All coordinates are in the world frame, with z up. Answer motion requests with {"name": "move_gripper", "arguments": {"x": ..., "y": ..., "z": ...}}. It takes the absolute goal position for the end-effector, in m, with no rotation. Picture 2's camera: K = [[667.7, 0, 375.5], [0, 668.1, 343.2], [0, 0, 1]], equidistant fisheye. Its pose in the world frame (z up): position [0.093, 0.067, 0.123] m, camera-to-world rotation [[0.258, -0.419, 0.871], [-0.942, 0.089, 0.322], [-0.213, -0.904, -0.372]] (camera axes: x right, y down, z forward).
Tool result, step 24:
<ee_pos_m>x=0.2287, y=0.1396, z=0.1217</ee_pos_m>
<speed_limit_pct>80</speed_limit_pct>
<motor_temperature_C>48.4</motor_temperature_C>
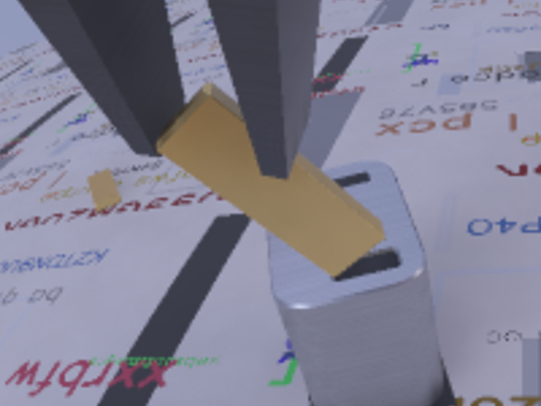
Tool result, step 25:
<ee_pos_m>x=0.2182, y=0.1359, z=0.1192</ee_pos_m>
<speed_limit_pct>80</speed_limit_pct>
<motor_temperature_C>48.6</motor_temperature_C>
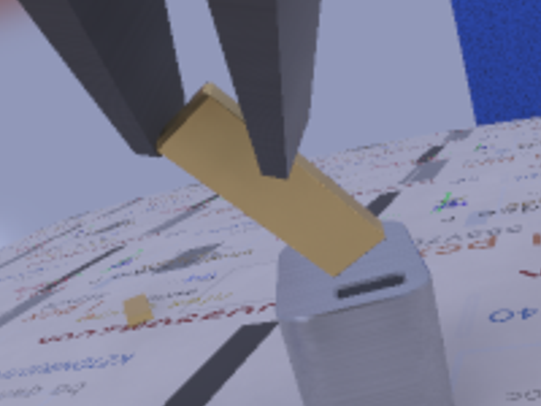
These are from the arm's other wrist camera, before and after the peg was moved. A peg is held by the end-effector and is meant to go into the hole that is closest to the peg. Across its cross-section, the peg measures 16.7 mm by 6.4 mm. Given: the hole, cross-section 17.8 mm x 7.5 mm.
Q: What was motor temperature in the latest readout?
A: 48.6 C
